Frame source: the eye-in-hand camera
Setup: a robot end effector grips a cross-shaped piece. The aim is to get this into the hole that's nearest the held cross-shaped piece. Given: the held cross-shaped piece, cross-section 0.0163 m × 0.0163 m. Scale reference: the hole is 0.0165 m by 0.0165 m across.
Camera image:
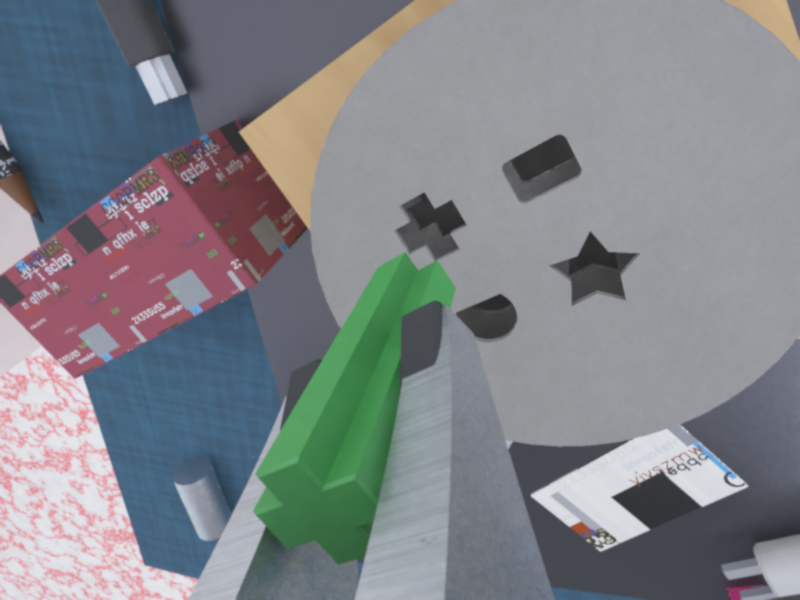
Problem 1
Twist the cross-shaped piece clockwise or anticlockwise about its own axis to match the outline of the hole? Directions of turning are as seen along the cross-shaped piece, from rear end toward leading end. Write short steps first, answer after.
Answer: Across its leading end, its midline runs from [392, 260] to [434, 319]
Matched to the hole, that would run from [393, 259] to [433, 319]
So it's rolled about 2° anticlockwise
Final answer: clockwise
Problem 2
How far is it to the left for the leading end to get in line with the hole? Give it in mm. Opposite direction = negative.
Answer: 2.2
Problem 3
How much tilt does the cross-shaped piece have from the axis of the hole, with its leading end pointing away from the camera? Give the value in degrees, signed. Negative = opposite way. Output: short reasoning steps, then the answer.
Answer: If it were straight, the cross-shaped piece would be seen about 32° from end-on
It's seen about 29° from end-on
Its rear end leans 32 - 29 = 3° nearer to the camera, so its leading end points further from the camera
Final answer: 3
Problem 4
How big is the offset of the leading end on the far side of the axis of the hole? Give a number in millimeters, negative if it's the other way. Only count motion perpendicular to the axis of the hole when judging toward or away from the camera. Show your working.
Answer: Leading end at [413, 290], hole at [429, 228]
Gap along the axis ≈ 23.6 mm
Pushed straight in, it lands at [433, 243]
Its miss has a component of 12.4 px further from the camera
Scale that way ≈ 3.77 px/mm
Offset = 12.4 / 3.77 = 3.3 mm
Final answer: 3.3
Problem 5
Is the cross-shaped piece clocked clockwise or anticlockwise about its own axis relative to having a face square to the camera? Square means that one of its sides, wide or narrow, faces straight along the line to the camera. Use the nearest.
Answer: clockwise
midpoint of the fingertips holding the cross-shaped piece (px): [378, 354]
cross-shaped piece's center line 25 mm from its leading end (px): [385, 357]
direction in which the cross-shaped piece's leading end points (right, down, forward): [0.21, -0.47, 0.86]
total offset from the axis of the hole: 3.9 mm
